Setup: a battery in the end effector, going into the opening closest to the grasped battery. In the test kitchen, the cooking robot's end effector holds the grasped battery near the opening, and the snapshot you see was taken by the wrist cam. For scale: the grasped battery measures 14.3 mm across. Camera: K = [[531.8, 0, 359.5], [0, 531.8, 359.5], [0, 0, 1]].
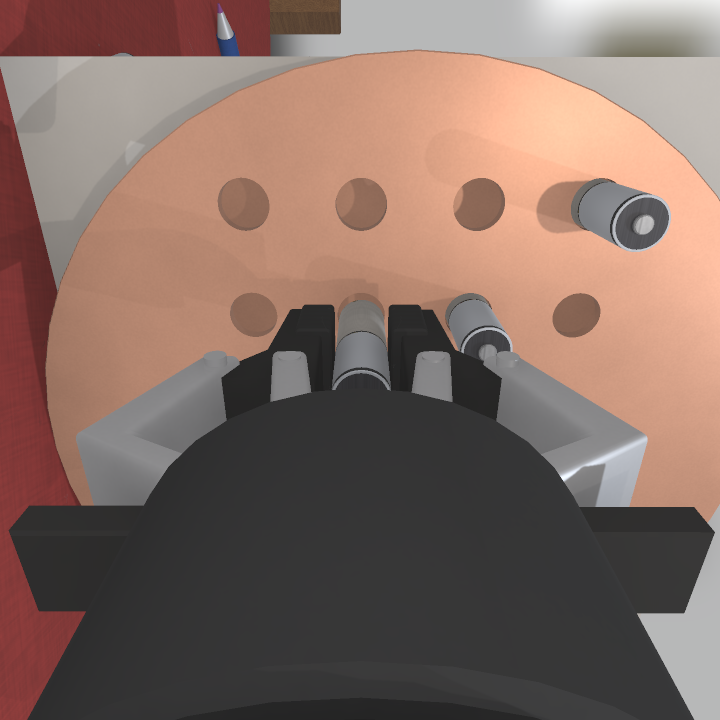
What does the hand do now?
It's lined up and straight, so push it straight in.
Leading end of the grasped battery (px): (361, 320)
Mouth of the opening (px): (361, 315)
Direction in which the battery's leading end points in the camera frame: [0.00, -0.43, 0.90]
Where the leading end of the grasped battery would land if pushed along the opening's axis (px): (361, 316)
